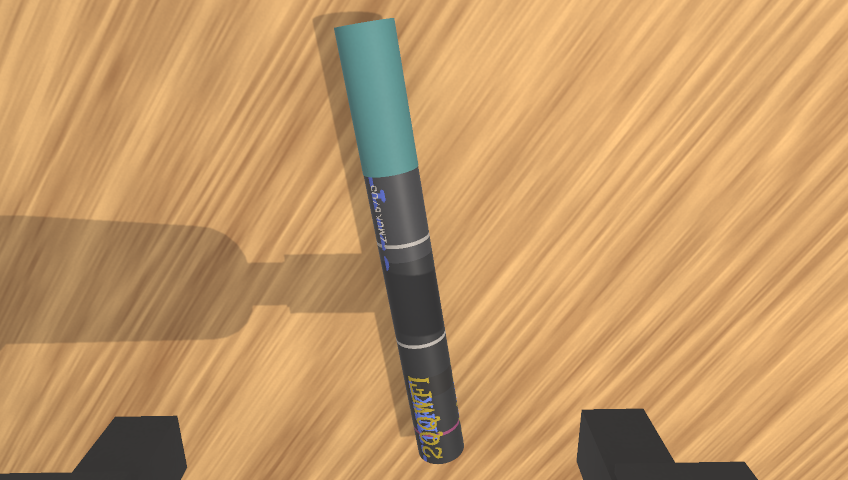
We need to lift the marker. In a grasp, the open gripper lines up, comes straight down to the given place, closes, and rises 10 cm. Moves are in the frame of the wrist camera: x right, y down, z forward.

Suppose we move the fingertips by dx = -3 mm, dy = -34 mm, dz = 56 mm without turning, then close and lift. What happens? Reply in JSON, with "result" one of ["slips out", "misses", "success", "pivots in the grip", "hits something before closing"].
{"result": "success"}

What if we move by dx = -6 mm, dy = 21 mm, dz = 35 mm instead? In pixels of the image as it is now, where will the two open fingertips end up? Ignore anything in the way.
(217, 471) and (521, 466)

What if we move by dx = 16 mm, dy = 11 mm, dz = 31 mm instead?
(294, 437) and (607, 432)

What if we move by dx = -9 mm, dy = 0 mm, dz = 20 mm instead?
(180, 409) and (517, 404)

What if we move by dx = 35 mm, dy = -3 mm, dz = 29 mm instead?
(363, 387) and (680, 382)

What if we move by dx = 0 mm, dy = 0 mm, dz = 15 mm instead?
(211, 415) and (560, 409)

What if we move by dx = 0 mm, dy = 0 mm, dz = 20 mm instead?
(218, 409) and (555, 404)

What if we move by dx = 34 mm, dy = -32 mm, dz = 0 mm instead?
(347, 286) and (738, 280)
